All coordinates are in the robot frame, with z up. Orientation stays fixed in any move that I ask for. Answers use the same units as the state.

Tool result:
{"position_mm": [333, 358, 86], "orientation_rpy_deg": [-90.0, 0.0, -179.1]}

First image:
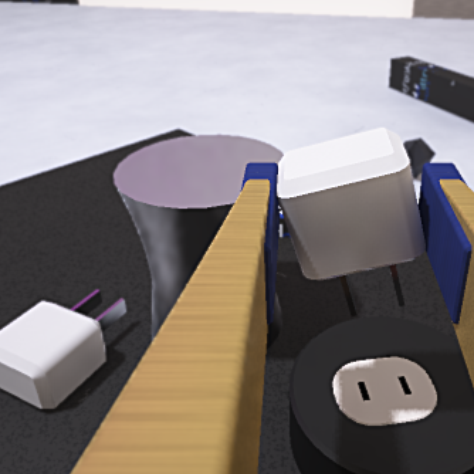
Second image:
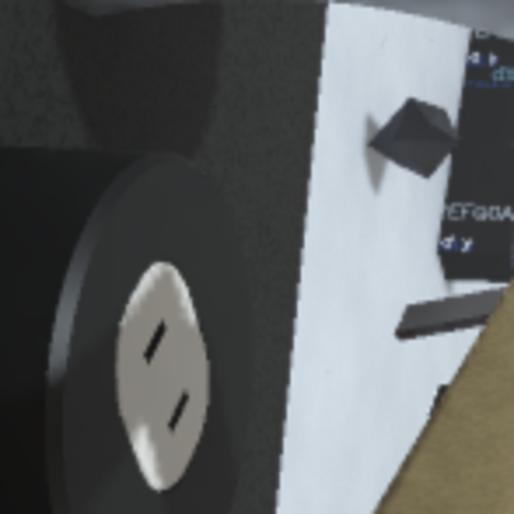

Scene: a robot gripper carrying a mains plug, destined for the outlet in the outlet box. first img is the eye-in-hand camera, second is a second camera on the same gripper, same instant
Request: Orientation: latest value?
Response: [-90.0, 0.0, -179.1]
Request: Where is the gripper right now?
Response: [333, 358, 86]
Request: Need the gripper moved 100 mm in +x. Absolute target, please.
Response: [433, 358, 86]
